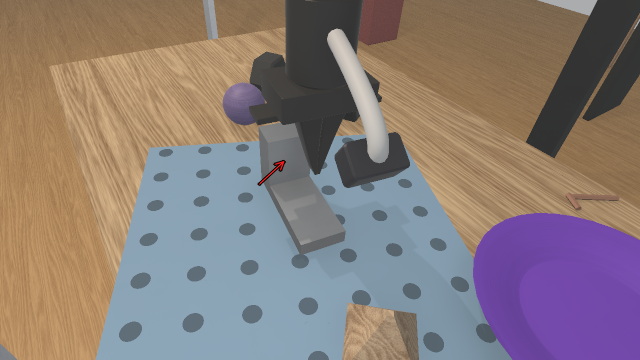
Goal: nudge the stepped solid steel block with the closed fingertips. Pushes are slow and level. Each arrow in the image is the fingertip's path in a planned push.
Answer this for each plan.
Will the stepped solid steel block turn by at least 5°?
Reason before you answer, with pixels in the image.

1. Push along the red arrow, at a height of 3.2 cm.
Center of mass: (292, 177)
Path: (259, 184) to (283, 161)
Looking along the push, its line passes 1.8 cm left of the center of mass.
Pushing on the left turns it clockwise.
Answer: Yes
